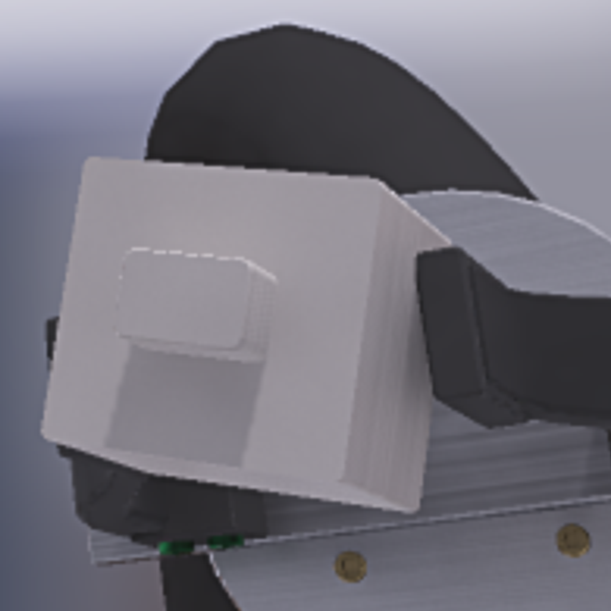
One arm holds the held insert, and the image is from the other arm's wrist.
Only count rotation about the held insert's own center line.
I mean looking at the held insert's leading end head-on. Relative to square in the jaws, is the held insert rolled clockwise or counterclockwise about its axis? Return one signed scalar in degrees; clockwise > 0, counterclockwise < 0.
+16

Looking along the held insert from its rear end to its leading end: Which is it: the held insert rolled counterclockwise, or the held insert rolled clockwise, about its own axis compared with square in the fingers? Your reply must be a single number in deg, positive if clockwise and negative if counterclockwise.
-16

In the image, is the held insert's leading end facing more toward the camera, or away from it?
toward

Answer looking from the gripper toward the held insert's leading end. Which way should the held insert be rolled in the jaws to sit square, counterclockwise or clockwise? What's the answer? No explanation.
clockwise

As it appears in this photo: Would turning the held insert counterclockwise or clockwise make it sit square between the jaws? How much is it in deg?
counterclockwise, 16°
